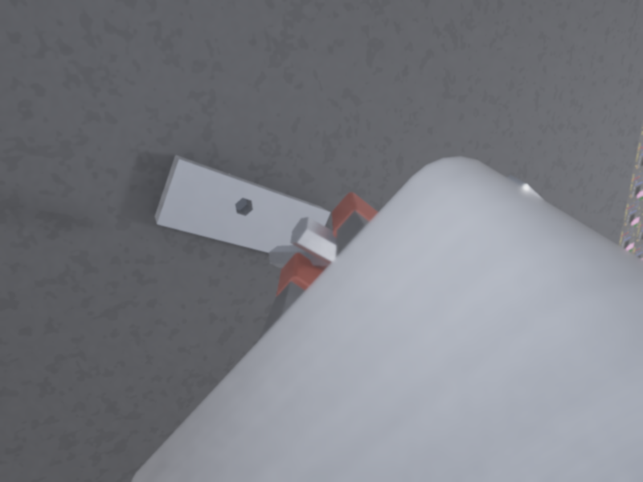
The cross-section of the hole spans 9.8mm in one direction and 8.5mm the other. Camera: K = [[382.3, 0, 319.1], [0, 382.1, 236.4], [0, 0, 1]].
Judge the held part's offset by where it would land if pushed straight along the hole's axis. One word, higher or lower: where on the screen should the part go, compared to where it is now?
higher
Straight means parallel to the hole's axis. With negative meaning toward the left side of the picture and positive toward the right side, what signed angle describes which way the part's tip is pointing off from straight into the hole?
-6°
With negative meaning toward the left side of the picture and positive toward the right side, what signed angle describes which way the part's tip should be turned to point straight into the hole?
+6°
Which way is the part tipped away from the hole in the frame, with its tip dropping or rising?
dropping
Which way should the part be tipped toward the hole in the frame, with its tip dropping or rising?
rising
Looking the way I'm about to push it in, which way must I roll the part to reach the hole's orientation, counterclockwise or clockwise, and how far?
Counterclockwise, 12°.
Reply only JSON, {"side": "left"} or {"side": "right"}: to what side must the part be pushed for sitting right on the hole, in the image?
{"side": "left"}
